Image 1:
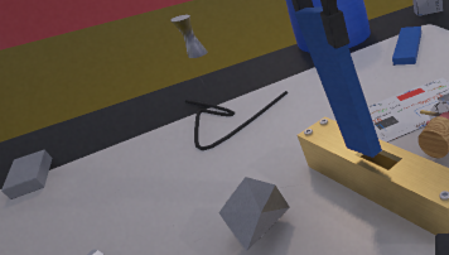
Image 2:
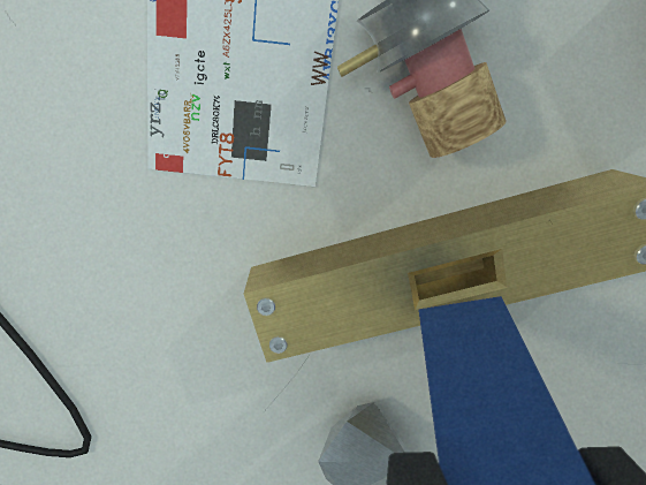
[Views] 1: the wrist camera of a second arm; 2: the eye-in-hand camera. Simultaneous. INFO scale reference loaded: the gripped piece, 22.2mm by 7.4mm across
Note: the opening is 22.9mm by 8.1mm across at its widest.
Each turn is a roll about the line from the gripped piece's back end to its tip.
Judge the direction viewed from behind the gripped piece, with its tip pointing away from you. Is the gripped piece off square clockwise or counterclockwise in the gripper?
Counterclockwise
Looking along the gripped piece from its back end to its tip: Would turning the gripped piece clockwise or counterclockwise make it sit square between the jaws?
Clockwise
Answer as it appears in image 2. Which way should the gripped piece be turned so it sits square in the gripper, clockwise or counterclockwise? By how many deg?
Clockwise, 13°
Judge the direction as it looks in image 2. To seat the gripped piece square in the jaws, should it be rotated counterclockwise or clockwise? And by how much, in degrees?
Clockwise, 13°
